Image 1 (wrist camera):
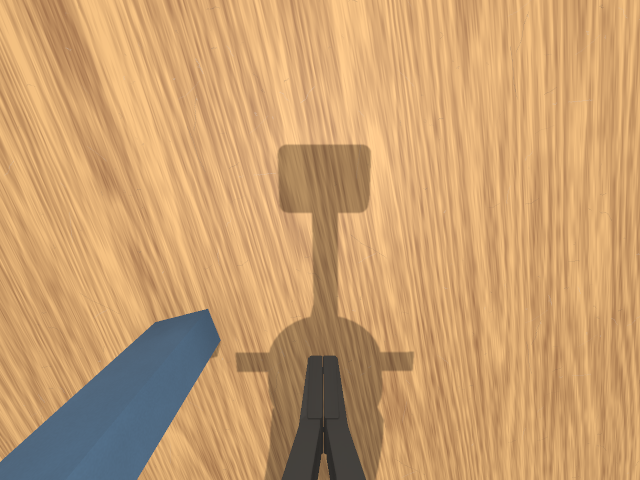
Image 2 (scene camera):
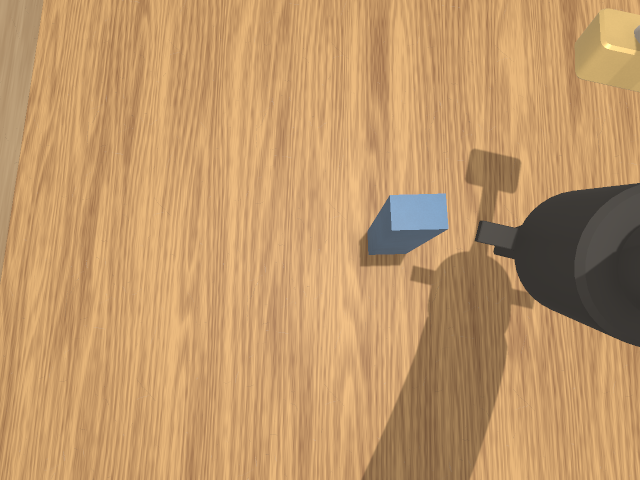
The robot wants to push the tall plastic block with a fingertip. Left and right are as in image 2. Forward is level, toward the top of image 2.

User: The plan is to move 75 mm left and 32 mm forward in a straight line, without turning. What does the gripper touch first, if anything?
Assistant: The tall plastic block
